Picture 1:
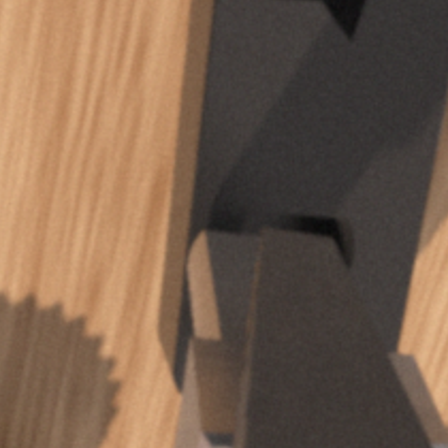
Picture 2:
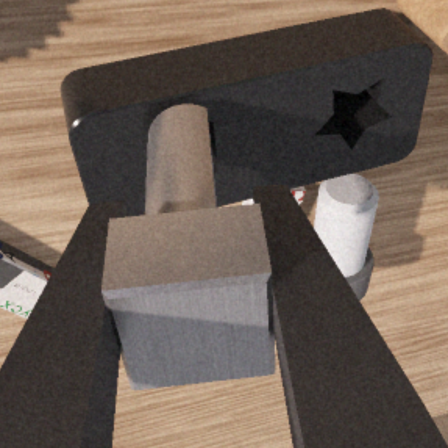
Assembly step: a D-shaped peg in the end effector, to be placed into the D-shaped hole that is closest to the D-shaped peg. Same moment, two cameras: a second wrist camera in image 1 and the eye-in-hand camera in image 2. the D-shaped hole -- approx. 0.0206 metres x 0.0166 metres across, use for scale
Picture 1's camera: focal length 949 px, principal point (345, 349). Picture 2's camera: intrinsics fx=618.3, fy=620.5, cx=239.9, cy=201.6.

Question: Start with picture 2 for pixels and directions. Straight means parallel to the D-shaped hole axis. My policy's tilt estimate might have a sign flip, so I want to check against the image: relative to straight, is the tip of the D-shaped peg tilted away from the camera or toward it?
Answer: The tip is tilted away from the camera.
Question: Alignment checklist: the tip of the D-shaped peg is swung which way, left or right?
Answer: right
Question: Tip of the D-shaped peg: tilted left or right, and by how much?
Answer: Right by 11°
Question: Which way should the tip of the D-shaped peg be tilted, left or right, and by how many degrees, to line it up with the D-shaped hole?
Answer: Left, 11 degrees
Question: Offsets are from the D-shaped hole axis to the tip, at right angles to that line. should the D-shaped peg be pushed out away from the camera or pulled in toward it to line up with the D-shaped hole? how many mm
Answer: pushed out away from the camera, 9 mm
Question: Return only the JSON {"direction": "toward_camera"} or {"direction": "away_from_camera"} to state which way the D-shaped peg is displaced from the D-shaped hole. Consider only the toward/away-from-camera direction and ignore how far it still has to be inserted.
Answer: {"direction": "toward_camera"}
